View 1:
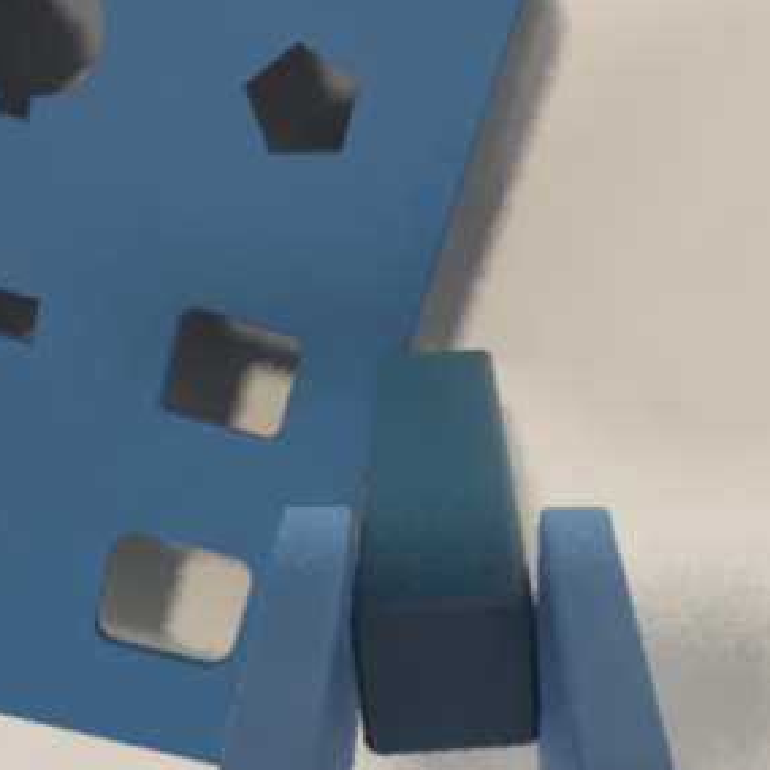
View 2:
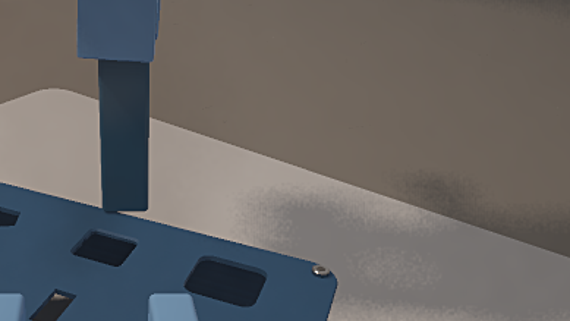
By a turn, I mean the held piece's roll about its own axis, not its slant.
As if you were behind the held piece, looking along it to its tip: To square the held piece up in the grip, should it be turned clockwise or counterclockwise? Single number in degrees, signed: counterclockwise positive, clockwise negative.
-4.0
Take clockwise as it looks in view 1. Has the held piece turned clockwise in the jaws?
no
